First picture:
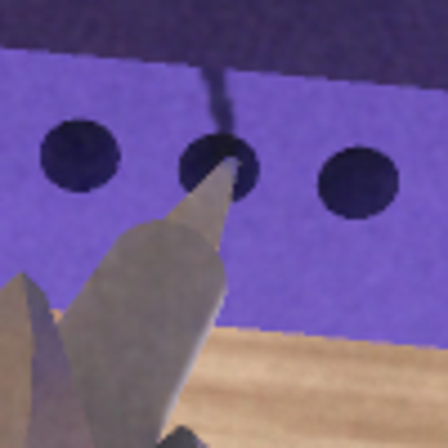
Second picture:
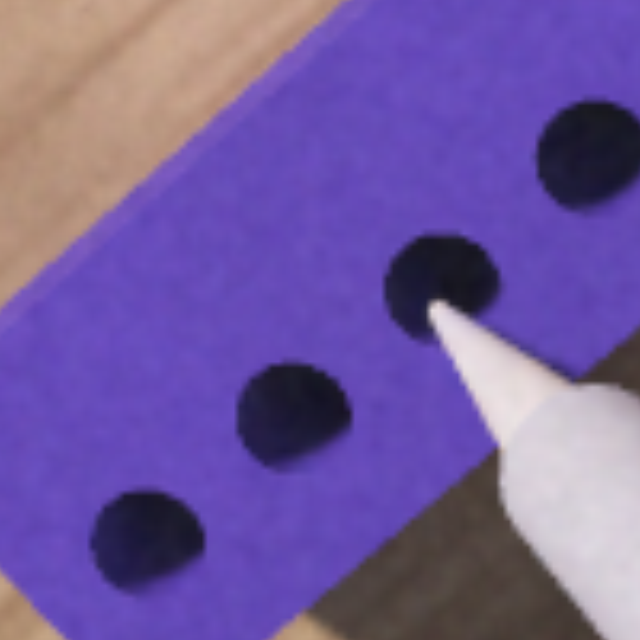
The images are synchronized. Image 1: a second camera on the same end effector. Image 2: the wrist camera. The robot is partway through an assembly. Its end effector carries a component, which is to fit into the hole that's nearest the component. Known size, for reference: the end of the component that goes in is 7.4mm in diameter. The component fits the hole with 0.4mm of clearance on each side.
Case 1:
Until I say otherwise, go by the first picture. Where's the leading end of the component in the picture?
[231, 164]
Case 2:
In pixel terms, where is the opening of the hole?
[218, 169]
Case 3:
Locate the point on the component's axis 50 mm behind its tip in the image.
[147, 308]
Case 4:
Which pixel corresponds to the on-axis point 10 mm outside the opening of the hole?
[222, 213]
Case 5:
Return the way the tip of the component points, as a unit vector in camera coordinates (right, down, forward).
[0.25, -0.23, 0.94]
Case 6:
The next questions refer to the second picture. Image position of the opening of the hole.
[442, 290]
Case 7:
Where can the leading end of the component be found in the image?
[439, 311]
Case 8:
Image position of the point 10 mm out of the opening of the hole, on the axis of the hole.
[433, 323]
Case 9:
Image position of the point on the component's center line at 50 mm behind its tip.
[625, 512]
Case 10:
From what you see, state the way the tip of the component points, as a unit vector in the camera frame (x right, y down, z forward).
[-0.26, -0.26, 0.93]
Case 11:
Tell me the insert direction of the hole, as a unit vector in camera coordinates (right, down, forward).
[0.00, -0.27, 0.96]
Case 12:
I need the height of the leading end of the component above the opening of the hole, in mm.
0.3 mm
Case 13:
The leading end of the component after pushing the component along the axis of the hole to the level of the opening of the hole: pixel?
[439, 310]
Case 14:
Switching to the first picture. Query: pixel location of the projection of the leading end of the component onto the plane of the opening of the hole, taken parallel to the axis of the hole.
[231, 162]
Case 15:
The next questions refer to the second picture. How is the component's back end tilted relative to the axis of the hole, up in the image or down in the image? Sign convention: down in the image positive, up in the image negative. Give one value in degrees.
0
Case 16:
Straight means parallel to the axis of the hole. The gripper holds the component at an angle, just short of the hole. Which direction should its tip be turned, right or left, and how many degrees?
Right, 15 degrees
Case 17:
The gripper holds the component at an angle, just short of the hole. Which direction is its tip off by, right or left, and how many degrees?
Left, 15 degrees
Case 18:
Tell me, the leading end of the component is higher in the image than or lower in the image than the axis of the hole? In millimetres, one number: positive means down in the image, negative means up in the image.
1.5
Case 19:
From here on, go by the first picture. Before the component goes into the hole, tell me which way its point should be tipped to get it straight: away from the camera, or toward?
Toward
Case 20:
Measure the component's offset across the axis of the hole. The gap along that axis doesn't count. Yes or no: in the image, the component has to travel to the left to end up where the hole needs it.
Yes
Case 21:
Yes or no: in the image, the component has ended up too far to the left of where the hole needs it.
No
